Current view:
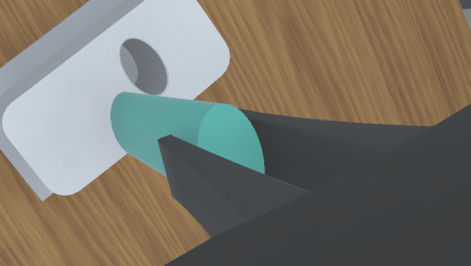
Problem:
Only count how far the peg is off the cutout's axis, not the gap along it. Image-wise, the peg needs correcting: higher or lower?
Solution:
Higher
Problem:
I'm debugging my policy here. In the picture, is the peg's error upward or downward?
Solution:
Downward
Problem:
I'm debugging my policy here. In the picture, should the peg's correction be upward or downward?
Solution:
Upward
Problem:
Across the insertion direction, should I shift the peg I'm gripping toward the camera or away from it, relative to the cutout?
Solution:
I should shift it away from the camera.
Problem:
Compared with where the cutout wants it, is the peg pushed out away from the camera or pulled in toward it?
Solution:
Pulled in
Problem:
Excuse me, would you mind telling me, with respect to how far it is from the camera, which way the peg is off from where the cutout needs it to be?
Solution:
Too near the camera
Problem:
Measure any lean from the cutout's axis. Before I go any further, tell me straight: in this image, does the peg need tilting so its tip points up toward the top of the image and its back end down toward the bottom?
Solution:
Yes
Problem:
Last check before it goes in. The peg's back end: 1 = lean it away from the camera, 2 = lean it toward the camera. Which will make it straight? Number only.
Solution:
1
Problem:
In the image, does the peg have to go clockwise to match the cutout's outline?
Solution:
No.
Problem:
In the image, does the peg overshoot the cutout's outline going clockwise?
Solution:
Yes.
